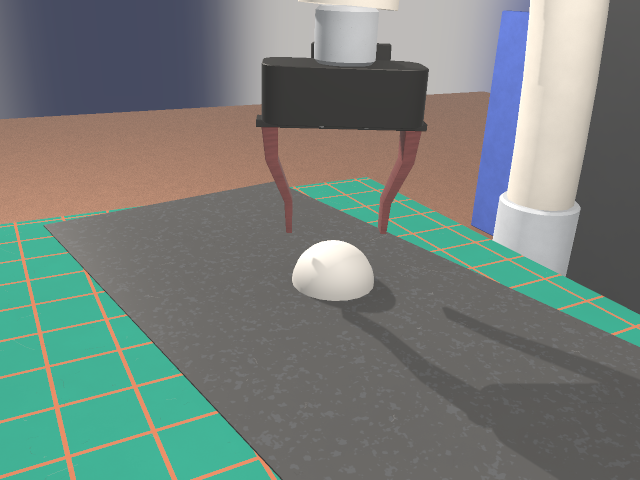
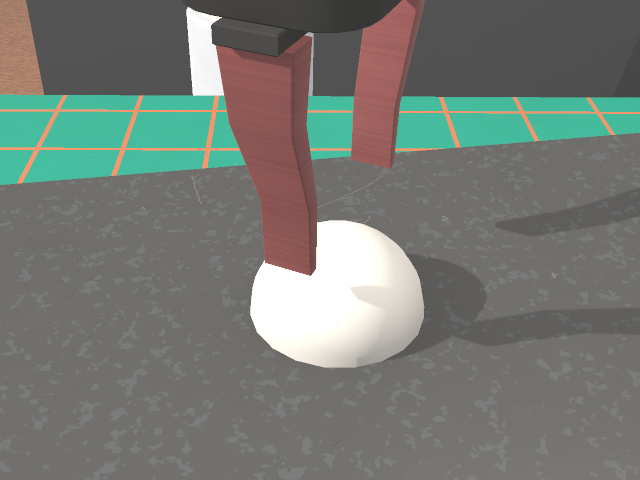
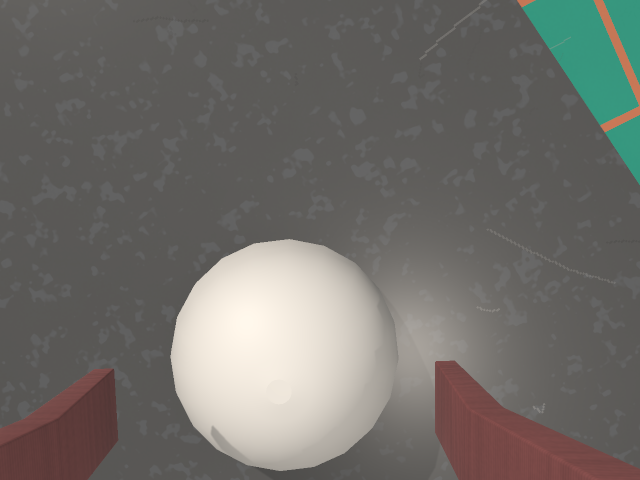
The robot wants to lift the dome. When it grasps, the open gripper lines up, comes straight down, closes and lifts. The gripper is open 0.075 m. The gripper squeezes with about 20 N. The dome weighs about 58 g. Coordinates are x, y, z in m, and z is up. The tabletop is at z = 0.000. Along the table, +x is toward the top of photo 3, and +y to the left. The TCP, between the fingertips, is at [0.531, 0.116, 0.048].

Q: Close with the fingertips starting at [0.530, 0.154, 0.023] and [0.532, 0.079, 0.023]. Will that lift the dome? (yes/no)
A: no
